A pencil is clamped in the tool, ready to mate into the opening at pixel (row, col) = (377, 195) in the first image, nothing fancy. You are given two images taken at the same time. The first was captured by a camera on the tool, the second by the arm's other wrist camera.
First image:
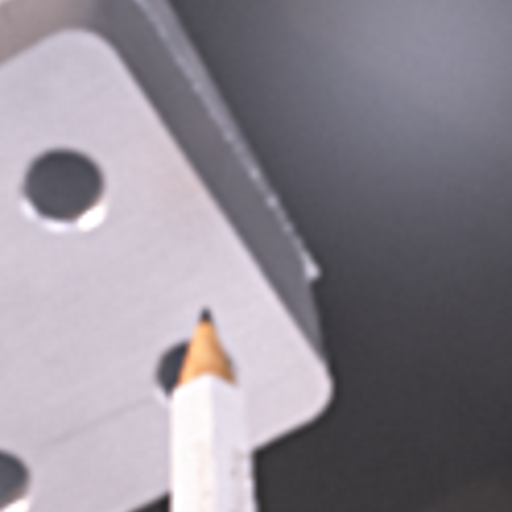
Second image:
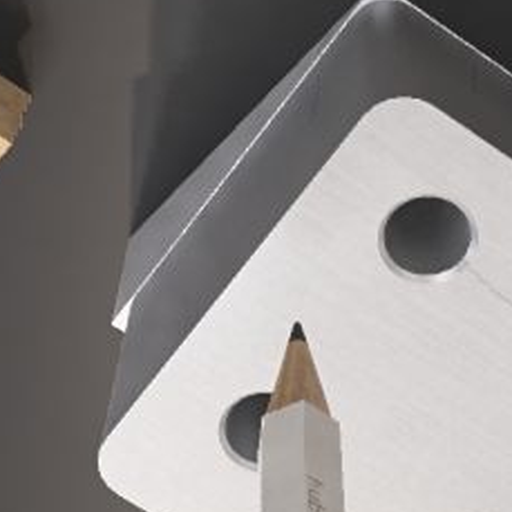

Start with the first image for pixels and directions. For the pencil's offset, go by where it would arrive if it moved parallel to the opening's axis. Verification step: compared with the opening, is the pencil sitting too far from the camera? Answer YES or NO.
NO

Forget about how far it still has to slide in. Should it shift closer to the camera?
No

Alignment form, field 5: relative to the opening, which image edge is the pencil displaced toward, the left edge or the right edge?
Right edge

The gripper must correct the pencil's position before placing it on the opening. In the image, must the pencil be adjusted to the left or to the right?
To the left

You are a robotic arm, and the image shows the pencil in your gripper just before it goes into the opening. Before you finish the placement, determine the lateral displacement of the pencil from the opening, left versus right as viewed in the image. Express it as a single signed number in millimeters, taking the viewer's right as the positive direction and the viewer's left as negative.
+1.7 mm
